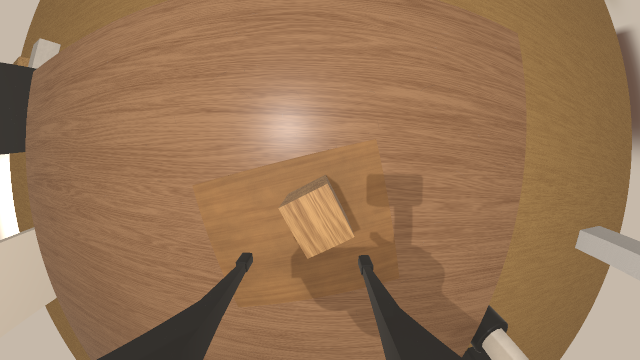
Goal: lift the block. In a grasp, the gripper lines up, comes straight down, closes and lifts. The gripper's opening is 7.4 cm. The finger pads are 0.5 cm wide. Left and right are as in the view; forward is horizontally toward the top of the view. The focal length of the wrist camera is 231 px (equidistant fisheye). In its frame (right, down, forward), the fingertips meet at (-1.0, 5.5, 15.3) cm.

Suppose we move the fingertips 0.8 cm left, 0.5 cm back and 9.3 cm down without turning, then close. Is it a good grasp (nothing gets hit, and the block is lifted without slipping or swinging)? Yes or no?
No
